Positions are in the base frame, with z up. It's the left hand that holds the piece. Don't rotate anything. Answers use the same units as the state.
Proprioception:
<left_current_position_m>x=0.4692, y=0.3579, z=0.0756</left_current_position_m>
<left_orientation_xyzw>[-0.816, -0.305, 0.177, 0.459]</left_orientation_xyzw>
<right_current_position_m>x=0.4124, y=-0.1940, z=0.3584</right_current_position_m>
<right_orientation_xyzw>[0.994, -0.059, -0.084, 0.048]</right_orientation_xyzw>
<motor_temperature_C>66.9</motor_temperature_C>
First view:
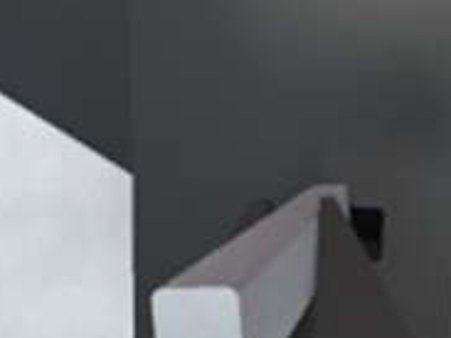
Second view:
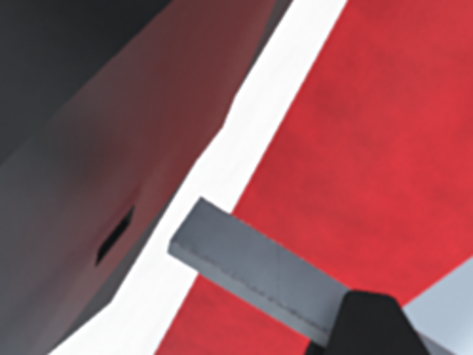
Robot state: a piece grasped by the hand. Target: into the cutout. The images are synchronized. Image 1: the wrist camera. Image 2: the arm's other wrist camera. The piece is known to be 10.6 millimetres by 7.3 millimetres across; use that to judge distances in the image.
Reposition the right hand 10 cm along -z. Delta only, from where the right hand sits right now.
x=0.0000, y=0.0000, z=-0.1000
